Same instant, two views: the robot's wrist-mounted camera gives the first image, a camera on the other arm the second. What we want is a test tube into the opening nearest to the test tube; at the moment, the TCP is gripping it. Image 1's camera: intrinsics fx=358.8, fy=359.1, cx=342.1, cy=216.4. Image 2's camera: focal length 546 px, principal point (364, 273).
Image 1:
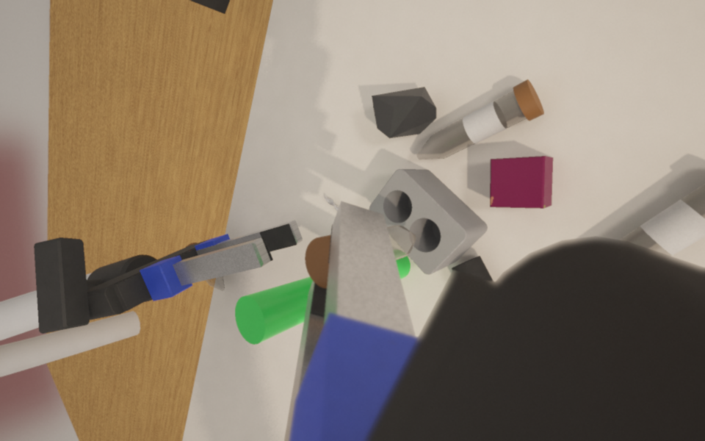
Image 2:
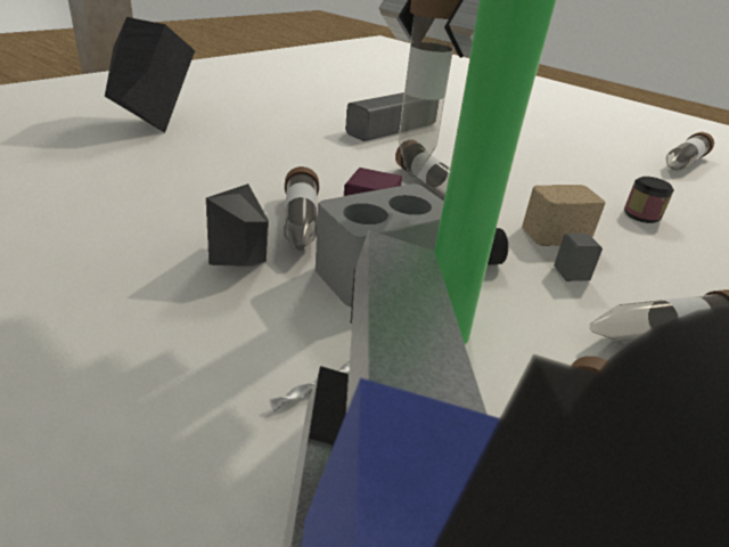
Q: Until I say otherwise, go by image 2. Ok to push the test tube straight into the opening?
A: Yes. It's lined up and straight, so push it straight in.
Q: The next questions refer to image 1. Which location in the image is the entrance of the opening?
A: (424, 235)
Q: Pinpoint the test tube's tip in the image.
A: (412, 237)
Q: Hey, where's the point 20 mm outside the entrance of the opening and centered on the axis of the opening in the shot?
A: (408, 239)
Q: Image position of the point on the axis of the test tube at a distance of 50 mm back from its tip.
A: (361, 252)
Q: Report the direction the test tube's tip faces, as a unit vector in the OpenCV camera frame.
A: [0.63, -0.09, 0.77]
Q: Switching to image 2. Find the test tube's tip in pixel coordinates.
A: (412, 175)
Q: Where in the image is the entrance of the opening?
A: (410, 204)
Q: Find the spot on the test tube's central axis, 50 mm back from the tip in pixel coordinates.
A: (429, 63)
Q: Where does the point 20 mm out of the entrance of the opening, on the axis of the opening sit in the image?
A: (415, 165)
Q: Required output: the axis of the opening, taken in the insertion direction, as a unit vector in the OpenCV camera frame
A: [-0.09, 0.83, 0.55]
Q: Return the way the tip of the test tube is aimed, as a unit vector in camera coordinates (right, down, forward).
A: [-0.09, 0.83, 0.55]
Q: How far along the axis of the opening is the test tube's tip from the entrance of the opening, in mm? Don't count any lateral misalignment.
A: 15.0 mm
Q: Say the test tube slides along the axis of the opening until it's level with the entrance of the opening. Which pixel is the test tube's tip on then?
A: (408, 204)
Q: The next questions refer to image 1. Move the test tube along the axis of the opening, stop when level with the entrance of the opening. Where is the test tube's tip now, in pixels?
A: (424, 233)
